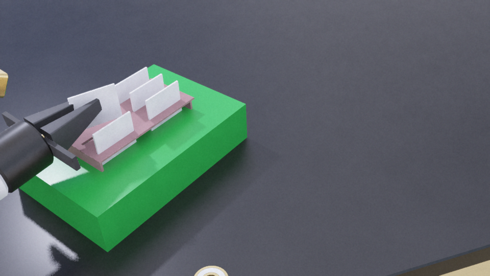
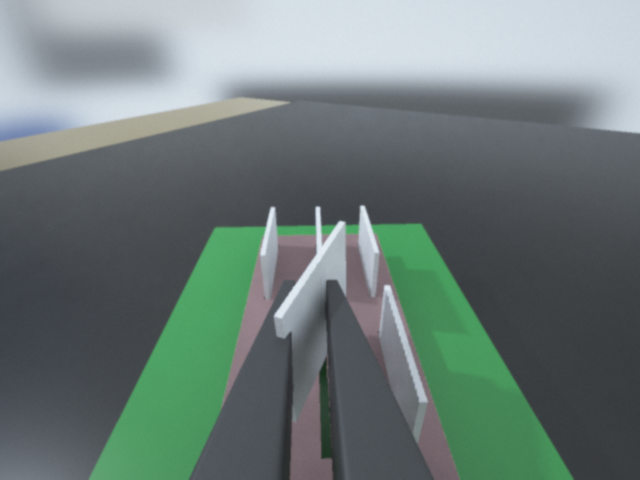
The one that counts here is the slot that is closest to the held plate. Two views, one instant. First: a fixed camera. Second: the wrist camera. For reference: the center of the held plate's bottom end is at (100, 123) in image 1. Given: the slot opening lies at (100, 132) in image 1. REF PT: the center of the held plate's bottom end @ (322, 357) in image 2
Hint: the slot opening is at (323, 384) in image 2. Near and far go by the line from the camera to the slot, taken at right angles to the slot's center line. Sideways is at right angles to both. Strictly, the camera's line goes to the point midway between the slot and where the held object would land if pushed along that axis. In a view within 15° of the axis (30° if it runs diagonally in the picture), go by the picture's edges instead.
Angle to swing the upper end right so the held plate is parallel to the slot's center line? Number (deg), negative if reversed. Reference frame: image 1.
1

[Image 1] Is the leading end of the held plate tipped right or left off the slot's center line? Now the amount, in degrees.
1° right
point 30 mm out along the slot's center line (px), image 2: (323, 329)
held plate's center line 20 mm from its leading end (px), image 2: (320, 319)
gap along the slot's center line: 11.7 mm

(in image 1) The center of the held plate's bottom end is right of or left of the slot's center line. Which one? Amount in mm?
2.7 mm right

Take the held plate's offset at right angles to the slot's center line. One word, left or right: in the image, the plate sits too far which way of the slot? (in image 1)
right

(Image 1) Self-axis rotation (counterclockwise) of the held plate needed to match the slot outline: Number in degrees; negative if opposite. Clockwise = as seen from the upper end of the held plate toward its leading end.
22

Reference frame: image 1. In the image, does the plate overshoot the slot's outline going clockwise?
Yes.
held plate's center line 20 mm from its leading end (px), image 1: (96, 109)
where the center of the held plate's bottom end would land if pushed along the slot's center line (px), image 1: (102, 131)

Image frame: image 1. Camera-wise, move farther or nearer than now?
Nearer

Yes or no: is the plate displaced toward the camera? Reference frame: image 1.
No
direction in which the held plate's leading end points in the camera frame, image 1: [0.06, 0.78, 0.62]
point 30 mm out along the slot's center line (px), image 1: (95, 112)
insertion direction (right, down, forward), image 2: [0.01, 0.86, 0.51]

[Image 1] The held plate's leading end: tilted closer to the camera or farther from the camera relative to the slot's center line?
closer

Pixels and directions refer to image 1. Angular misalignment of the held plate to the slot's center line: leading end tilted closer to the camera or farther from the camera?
closer
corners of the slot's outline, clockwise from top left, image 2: (317, 332), (325, 332), (332, 458), (321, 458)

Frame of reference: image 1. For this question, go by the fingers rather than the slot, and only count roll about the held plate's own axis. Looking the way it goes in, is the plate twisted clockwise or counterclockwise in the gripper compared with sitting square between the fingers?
It's twisted clockwise in the gripper.

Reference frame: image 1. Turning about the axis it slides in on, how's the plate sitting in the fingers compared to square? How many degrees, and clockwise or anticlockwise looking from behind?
22 degrees clockwise
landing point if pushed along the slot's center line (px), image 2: (322, 377)
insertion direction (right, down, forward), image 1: [0.03, 0.77, 0.63]
